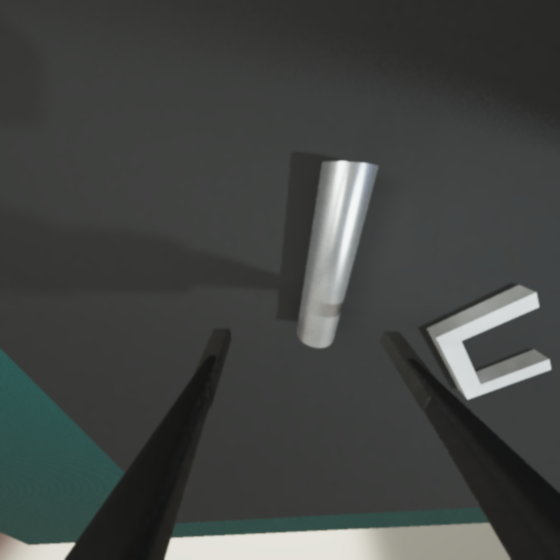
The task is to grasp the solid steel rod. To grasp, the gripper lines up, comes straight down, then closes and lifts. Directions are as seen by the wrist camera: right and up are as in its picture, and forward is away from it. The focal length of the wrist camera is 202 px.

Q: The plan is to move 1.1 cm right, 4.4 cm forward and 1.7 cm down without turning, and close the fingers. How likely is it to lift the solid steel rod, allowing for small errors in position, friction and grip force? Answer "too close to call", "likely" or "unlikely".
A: unlikely

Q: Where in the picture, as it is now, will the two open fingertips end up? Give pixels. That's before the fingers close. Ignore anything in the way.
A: [260, 341] and [366, 343]

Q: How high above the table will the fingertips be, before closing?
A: 1.1 cm

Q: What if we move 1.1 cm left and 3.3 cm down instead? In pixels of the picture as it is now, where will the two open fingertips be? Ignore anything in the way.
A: [209, 397] and [359, 399]

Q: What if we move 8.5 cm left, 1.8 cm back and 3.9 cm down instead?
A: [27, 433] and [210, 434]
